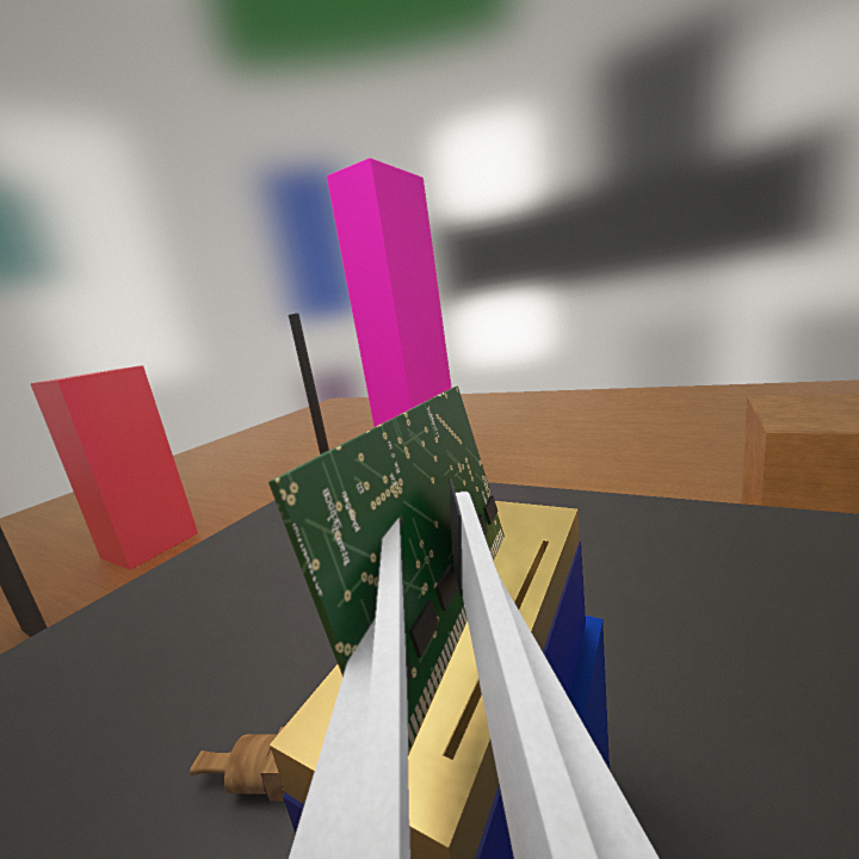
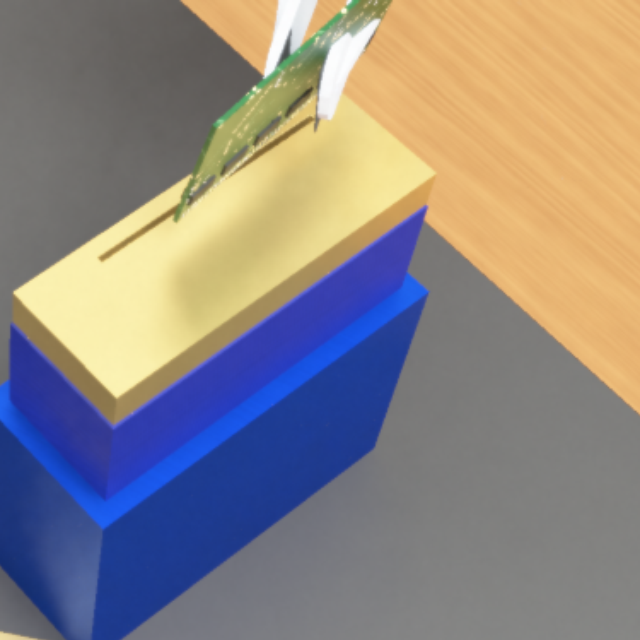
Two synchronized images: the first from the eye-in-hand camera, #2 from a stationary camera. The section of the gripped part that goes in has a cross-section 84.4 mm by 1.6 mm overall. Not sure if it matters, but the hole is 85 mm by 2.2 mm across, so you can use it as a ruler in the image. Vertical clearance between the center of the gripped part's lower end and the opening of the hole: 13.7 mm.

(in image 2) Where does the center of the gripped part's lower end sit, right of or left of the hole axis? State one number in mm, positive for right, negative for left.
15

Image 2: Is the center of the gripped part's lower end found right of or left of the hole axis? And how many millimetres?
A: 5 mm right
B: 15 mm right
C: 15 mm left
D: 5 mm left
B

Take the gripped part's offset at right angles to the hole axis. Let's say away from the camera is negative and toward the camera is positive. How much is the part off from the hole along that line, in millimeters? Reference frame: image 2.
-12 mm

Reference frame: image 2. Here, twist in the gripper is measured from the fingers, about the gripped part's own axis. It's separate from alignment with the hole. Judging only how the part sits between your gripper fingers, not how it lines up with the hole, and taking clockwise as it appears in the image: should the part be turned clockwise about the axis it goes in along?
No

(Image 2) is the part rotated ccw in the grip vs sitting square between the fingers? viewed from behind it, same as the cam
no

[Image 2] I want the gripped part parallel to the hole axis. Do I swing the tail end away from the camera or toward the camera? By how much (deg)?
away, 9 degrees

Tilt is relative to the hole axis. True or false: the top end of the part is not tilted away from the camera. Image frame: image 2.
True

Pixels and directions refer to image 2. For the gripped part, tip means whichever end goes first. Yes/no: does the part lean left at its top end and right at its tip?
no

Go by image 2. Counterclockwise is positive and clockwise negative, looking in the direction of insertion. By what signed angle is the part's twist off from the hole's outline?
+7°

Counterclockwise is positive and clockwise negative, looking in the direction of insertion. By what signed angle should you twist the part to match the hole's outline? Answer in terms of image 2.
-7°

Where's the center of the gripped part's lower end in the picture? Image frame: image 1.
x=466, y=618

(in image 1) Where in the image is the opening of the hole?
x=511, y=617

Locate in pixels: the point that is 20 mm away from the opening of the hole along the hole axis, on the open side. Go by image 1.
x=504, y=557

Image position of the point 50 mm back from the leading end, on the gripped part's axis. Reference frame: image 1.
x=404, y=430

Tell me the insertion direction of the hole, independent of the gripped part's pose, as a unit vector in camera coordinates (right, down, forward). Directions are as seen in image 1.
[0.15, 0.95, 0.26]

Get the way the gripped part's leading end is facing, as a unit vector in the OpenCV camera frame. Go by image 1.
[0.31, 0.94, 0.13]

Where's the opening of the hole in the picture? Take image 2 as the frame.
x=208, y=186

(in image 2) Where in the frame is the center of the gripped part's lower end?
x=270, y=134

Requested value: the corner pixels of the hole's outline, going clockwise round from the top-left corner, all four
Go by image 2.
x=100, y=254, x=307, y=116, x=312, y=121, x=105, y=259

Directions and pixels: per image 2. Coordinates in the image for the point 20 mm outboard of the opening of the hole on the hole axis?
x=215, y=142

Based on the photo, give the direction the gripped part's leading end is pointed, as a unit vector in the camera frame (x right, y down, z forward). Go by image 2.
[-0.09, 0.34, 0.94]

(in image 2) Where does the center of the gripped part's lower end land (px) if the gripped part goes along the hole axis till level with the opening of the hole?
x=264, y=164

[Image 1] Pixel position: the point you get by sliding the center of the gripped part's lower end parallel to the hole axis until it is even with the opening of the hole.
x=472, y=662
